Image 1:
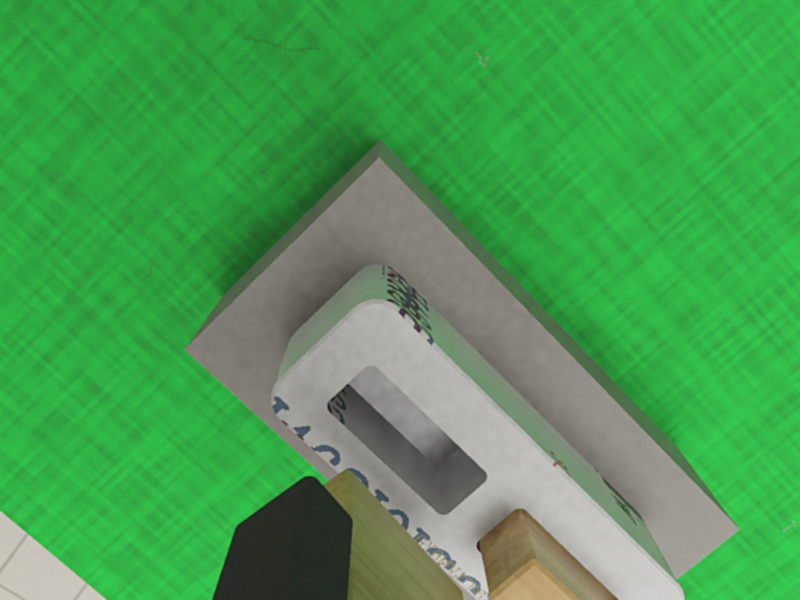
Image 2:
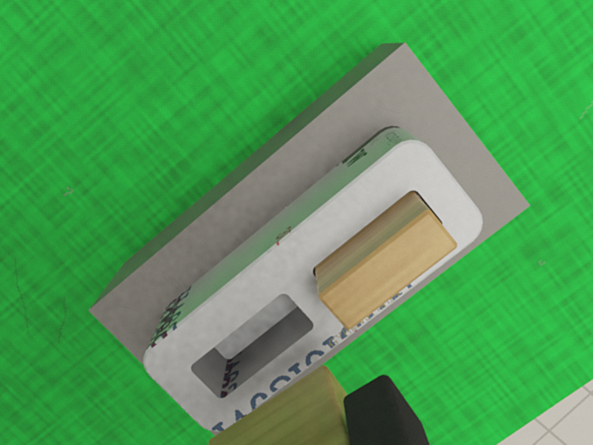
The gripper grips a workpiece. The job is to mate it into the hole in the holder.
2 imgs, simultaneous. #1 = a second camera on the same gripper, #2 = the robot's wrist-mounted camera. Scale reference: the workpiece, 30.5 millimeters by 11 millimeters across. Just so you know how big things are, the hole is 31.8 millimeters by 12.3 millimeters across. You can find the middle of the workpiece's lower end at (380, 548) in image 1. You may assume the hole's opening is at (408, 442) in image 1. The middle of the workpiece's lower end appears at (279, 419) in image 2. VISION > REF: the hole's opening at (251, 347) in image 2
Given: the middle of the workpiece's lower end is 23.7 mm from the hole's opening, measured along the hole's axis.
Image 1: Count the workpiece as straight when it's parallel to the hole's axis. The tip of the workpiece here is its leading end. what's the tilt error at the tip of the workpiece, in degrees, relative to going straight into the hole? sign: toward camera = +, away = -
+4.1°

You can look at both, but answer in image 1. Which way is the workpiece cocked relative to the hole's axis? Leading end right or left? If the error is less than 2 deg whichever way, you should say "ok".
left

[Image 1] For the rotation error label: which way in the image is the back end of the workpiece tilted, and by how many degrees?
Right, 2.7°

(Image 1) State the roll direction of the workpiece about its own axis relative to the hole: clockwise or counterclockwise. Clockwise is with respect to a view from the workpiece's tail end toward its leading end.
clockwise

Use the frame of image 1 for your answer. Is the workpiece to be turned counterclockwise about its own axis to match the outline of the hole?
yes

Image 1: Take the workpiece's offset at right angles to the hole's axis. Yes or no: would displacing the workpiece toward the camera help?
Yes

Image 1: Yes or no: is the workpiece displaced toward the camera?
No

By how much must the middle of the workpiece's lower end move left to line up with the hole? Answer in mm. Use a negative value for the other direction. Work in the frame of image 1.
-5.0

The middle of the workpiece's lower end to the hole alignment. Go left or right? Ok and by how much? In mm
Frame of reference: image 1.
right, 5.0 mm

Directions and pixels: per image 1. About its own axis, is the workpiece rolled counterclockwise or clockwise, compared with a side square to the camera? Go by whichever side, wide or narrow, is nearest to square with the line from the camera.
counterclockwise
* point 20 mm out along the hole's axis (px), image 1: (411, 494)
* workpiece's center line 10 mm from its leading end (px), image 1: (383, 589)
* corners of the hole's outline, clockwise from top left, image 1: (323, 406), (371, 361), (491, 476), (443, 518)
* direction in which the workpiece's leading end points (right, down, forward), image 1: [-0.06, -0.33, 0.94]
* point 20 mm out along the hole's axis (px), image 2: (246, 388)
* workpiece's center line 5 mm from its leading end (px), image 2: (281, 431)
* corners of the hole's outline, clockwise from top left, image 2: (188, 367), (284, 290), (316, 326), (220, 400)
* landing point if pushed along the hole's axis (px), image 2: (280, 366)
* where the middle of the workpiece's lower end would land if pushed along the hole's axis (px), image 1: (381, 479)
